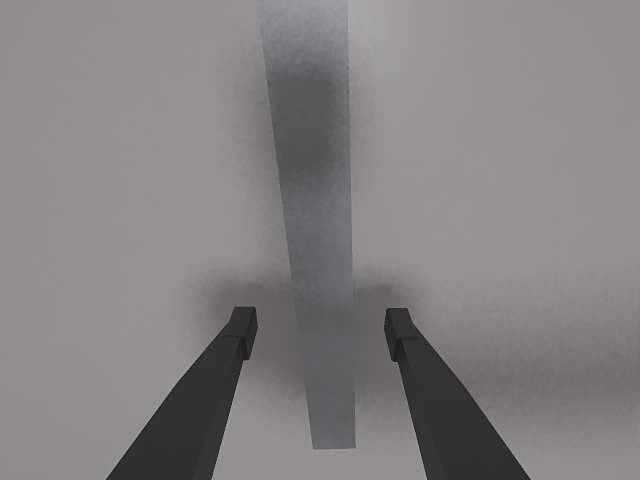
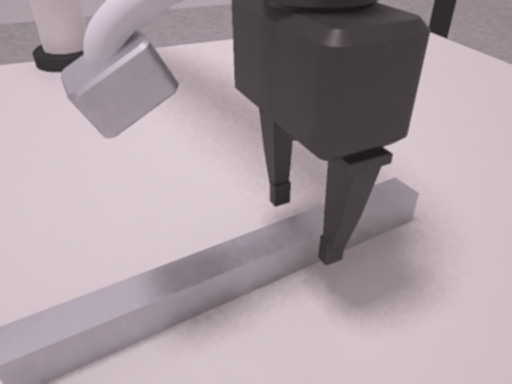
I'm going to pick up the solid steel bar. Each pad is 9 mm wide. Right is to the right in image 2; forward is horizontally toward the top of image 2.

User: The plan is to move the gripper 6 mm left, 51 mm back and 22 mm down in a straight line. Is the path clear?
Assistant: No
